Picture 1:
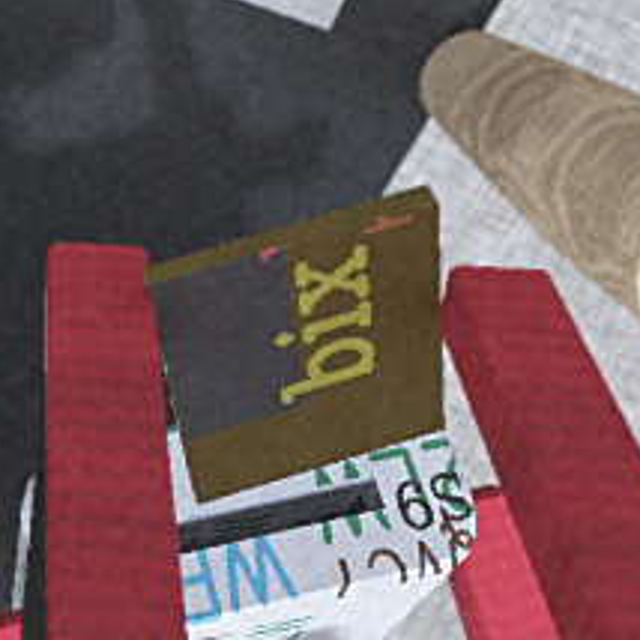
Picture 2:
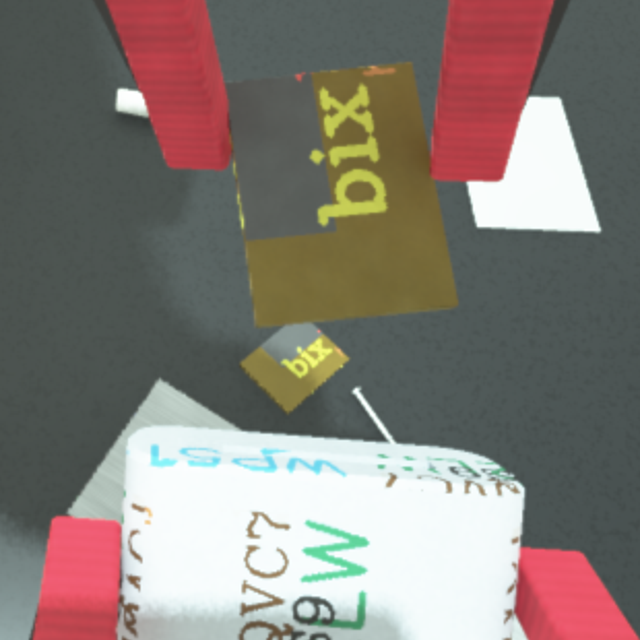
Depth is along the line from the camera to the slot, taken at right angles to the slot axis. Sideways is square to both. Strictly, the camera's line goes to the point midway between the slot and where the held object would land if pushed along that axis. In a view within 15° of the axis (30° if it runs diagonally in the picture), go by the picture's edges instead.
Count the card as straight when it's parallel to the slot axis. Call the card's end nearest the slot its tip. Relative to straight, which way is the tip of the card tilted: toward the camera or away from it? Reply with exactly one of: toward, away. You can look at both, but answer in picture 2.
toward
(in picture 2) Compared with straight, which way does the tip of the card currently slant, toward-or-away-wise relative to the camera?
Toward the camera
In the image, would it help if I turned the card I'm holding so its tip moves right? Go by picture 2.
No
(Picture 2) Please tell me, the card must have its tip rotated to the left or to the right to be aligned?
To the left.
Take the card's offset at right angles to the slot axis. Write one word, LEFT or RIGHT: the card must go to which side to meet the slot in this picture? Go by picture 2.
LEFT
